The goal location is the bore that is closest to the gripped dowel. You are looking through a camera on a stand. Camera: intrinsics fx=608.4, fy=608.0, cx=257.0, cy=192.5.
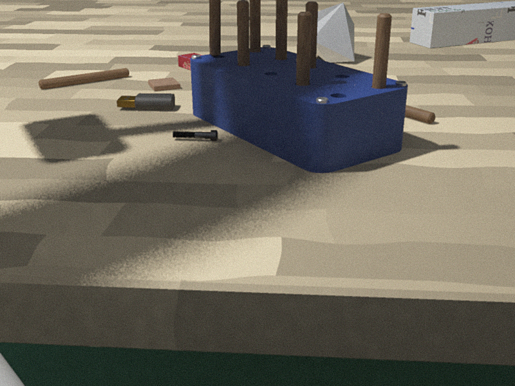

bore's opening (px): (219, 56)
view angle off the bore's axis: 78.0°
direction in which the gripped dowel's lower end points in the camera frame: [-0.03, 0.88, 0.47]
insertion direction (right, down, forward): [0.00, 0.91, 0.42]
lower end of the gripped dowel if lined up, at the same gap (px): (219, 56)
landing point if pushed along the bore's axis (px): (215, 55)

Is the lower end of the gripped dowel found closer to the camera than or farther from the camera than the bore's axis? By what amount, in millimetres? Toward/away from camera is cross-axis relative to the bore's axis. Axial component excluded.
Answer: Hard to tell from this view: probably between 5 mm closer and 8 mm farther. A closer look or another angle would help.

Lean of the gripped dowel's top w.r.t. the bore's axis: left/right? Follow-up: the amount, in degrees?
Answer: right, 1.7°

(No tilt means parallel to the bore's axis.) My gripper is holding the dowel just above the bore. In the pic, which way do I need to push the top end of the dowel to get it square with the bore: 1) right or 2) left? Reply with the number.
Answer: 2

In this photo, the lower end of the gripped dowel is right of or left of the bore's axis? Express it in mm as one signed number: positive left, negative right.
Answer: 2
